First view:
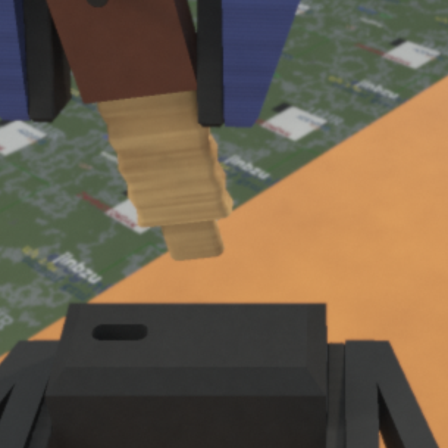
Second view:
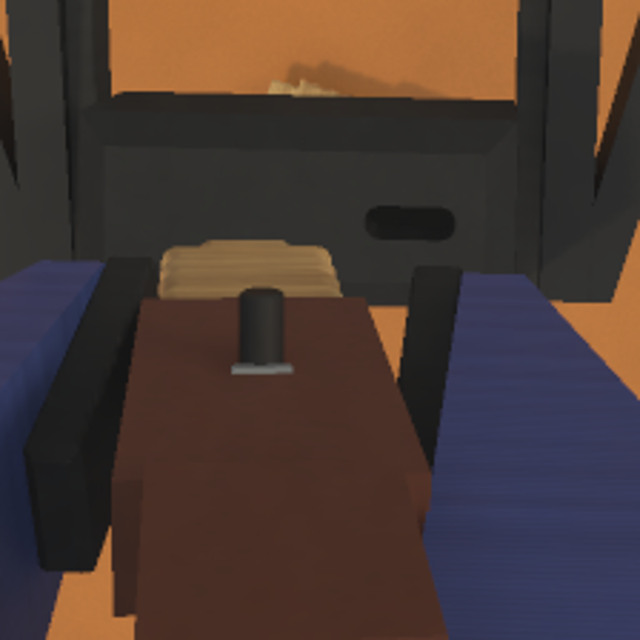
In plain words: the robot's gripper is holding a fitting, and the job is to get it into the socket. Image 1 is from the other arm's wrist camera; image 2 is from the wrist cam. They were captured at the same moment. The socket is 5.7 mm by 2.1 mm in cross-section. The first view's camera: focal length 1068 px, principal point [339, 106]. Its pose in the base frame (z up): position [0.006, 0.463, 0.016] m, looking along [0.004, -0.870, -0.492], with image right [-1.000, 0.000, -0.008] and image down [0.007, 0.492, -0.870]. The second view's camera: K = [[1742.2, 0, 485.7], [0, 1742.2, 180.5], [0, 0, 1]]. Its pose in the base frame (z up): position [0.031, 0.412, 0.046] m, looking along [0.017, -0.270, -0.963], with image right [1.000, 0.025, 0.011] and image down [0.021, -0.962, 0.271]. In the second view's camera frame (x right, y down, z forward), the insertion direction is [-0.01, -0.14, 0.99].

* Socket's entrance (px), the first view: [120, 332]
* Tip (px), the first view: [197, 253]
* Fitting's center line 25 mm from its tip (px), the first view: [129, 31]
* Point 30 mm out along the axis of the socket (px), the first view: [76, 94]
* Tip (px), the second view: [245, 254]
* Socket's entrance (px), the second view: [410, 223]
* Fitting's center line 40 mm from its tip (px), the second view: [268, 498]
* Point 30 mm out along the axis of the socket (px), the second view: [385, 331]
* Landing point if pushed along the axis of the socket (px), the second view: [268, 221]
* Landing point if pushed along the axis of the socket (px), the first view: [206, 331]

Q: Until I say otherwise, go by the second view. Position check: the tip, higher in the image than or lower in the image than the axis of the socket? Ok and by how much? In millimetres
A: Higher, 0.1 mm

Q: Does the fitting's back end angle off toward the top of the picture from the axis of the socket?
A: No

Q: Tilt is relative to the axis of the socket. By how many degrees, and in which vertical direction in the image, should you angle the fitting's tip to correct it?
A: 2° down
